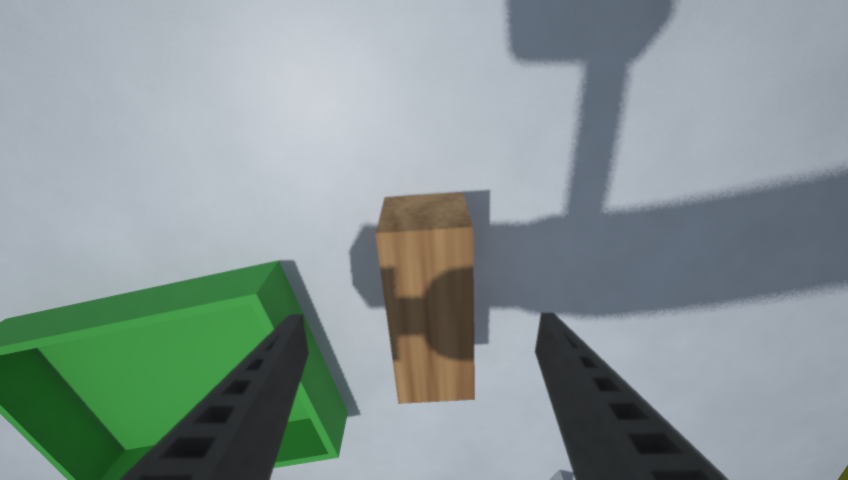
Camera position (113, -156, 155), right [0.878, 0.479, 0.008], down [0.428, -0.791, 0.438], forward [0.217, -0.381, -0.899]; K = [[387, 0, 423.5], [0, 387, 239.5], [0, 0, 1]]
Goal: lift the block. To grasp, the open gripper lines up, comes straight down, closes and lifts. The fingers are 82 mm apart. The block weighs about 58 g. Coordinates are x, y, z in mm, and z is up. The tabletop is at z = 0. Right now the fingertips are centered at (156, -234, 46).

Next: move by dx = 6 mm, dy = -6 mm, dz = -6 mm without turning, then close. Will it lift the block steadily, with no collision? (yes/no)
no
